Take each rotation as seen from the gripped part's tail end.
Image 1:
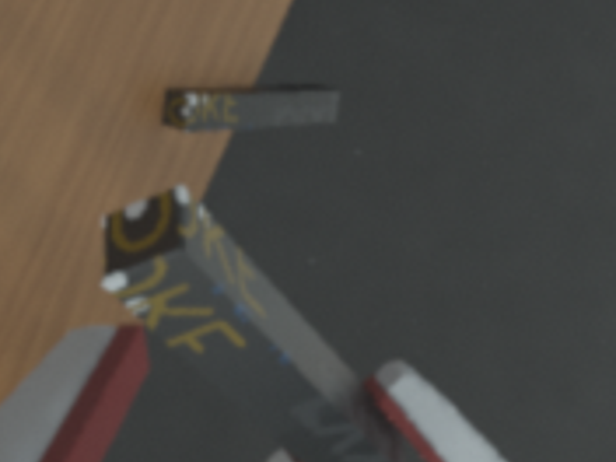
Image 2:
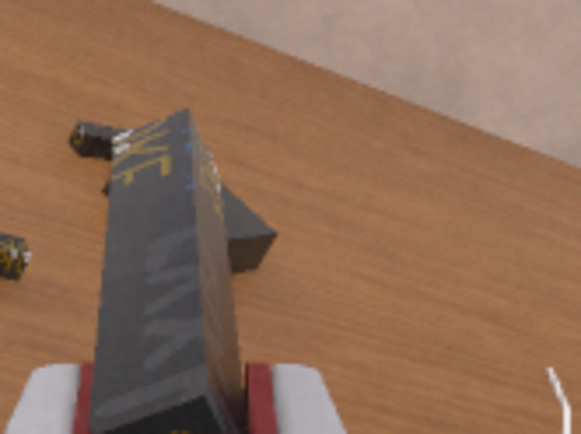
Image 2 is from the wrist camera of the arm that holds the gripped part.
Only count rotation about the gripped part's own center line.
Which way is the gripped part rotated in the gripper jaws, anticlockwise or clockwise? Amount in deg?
23 deg anticlockwise
